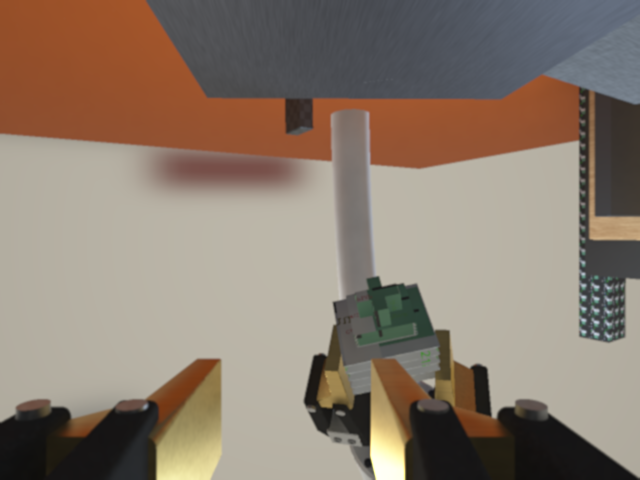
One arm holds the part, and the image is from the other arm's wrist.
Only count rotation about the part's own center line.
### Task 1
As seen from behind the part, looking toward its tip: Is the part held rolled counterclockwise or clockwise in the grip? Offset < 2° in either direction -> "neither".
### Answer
Clockwise

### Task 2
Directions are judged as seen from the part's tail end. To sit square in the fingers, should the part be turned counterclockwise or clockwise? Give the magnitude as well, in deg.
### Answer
Counterclockwise, 17°

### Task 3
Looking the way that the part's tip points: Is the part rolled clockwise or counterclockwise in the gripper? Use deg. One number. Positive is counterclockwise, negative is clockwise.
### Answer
-17

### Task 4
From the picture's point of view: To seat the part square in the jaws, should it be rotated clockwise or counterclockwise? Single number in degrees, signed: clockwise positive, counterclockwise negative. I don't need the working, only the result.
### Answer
17
